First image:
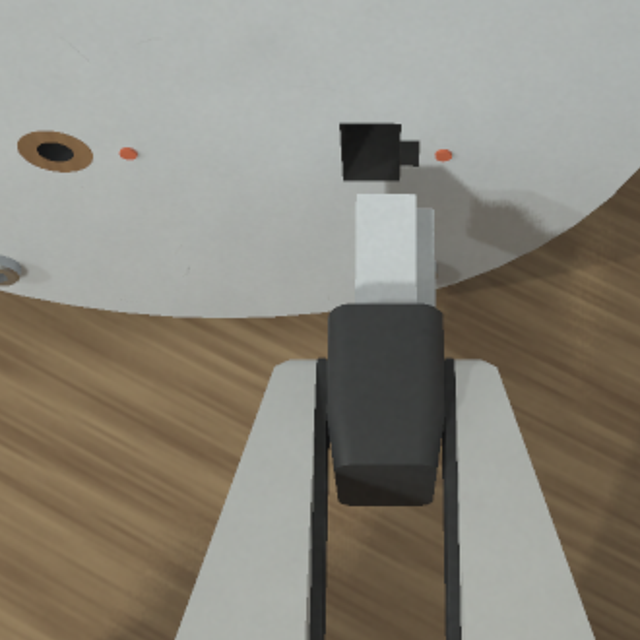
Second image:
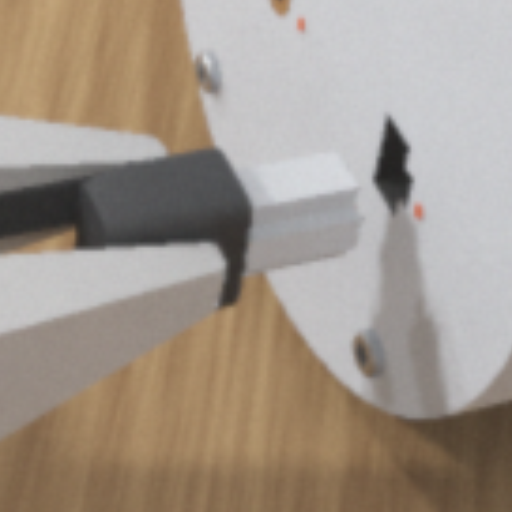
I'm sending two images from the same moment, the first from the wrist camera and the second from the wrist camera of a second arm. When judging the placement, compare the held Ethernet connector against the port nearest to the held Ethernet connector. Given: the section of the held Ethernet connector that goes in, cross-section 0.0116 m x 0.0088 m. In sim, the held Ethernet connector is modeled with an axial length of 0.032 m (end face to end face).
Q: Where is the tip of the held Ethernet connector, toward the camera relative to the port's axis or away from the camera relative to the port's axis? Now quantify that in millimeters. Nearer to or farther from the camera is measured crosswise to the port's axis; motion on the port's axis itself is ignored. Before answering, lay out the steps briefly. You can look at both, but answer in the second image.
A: The second image: tip at [342, 202], port at [391, 164]
The first image: tip at [385, 218], port at [370, 153]
Let g be the gap along the axis, d the offset away from the second image's camera, and s the offset downward in the second image
s ≈ 3.5 mm
In the second image it looks 6.6 mm out along the axis: 0.91 g + 0.41 d = 6.6
In the first image it looks 1.8 mm across the axis (right is positive): -0.67 d + 0.74 s = 1.8
Solving: g = 6.7 mm, d = 1.2 mm
Answer: 1.2 mm away
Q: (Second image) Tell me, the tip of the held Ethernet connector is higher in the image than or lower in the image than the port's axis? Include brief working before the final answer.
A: Tip at [342, 202], port at [391, 164]
Gap along the axis ≈ 6.8 mm
Pushed straight in, it lands at [392, 193]
Its miss has a component of 28.1 px down in the image
Scale that way ≈ 8.11 px/mm
Offset = 28.1 / 8.11 = 3.5 mm
Answer: Lower
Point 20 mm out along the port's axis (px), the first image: [369, 308]
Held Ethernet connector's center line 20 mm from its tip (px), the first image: [385, 377]
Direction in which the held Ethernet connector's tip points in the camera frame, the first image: [-0.01, -0.93, 0.38]
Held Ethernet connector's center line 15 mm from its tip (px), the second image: [228, 225]
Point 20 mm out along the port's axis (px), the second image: [240, 193]
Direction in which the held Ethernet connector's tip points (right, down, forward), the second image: [0.91, -0.15, 0.38]
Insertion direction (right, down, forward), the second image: [0.91, -0.14, 0.39]
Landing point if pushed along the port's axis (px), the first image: [386, 168]
